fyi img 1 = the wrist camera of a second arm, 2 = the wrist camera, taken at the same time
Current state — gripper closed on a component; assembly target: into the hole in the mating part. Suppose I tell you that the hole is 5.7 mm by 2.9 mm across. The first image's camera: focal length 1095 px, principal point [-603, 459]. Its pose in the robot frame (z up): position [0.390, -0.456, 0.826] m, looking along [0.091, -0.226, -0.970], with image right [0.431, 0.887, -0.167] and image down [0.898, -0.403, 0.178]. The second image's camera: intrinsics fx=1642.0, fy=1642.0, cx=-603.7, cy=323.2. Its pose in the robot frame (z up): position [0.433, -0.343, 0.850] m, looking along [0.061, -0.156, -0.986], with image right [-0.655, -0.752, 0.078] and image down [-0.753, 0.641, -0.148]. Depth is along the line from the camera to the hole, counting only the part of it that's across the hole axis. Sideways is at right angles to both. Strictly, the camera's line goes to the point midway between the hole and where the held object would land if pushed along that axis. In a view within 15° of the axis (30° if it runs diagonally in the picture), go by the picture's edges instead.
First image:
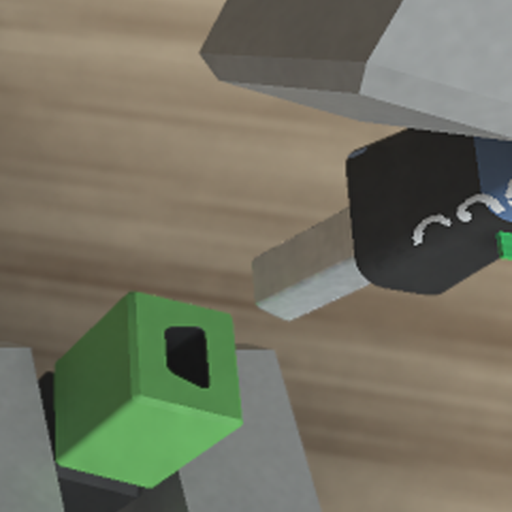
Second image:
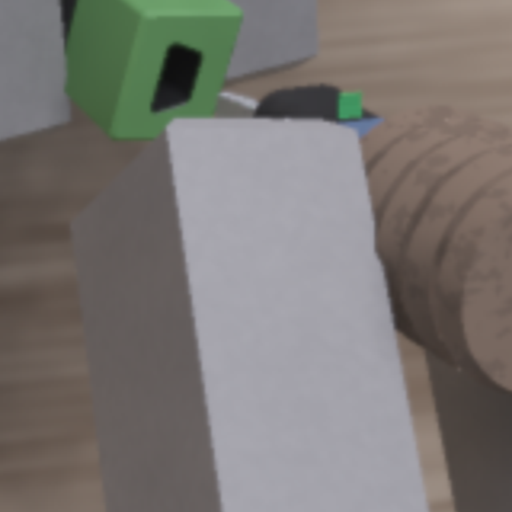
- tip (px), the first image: [269, 285]
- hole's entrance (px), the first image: [186, 353]
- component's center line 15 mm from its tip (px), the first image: [494, 171]
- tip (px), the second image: [232, 125]
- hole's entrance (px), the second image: [177, 78]
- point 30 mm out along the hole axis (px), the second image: [410, 275]
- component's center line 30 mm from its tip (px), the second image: [487, 249]
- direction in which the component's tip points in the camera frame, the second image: [0.02, -0.34, 0.94]
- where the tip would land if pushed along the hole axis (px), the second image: [177, 78]
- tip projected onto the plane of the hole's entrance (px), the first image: [187, 353]
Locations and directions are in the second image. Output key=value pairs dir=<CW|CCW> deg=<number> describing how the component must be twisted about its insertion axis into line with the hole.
dir=CW deg=8
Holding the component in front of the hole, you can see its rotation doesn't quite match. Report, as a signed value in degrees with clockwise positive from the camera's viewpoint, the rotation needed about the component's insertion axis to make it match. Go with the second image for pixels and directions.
+8 degrees
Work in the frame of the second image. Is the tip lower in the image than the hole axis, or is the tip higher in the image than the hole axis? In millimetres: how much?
lower, 0.1 mm
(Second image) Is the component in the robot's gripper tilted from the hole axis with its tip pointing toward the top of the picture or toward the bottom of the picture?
down
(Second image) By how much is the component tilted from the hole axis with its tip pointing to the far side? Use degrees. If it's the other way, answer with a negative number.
+11
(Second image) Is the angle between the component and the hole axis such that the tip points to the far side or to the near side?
far side
